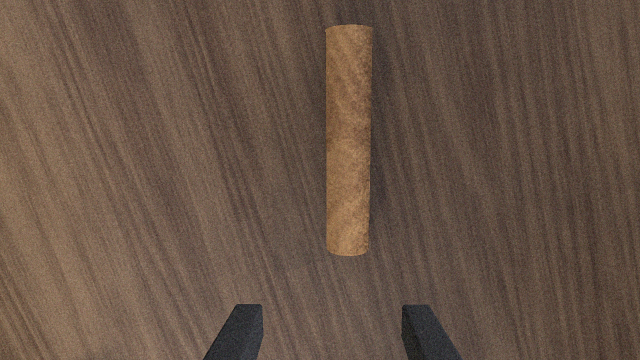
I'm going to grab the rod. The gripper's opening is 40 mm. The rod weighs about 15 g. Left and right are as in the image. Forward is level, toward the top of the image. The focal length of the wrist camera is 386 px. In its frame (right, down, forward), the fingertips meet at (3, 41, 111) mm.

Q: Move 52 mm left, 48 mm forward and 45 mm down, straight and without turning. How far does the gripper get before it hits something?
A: All the way
